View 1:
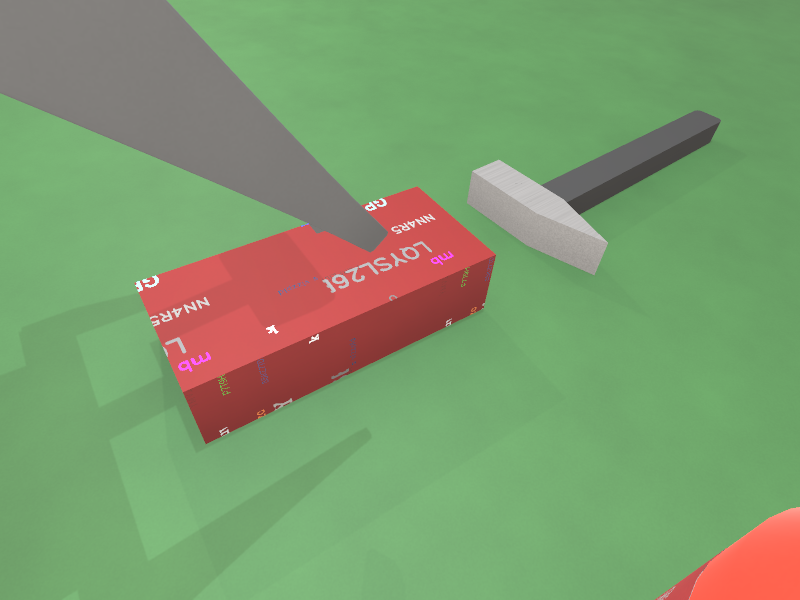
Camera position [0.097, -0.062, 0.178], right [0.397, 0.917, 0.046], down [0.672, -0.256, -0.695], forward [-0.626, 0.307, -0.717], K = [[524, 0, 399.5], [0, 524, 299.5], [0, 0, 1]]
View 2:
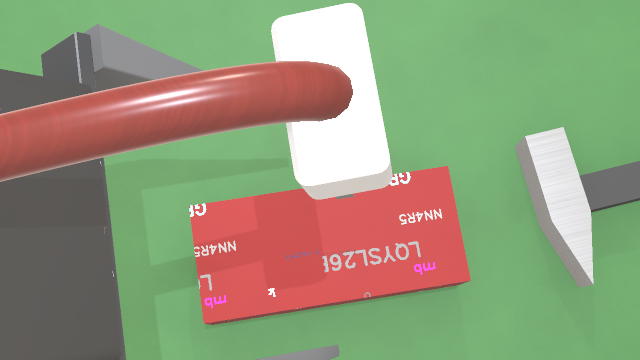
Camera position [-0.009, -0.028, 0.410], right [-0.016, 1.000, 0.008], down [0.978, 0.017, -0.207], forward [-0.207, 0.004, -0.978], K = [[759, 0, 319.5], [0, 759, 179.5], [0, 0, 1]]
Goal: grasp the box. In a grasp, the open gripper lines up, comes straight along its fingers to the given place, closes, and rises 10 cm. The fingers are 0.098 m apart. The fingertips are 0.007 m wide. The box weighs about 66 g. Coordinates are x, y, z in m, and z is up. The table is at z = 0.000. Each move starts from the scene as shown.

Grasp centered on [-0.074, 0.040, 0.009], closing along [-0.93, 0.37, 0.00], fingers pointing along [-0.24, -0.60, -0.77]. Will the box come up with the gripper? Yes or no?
No

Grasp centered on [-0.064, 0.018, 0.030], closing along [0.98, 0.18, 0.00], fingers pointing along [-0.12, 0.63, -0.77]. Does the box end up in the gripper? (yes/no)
yes

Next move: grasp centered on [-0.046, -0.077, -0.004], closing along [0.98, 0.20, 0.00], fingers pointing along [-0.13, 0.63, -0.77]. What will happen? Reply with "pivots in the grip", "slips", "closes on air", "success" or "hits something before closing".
hits something before closing

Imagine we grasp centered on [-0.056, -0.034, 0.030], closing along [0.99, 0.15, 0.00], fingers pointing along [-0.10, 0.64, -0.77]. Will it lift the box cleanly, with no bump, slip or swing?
Yes.

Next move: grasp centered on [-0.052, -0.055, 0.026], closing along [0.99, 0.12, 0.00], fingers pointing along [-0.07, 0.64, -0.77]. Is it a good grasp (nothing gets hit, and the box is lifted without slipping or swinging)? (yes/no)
yes
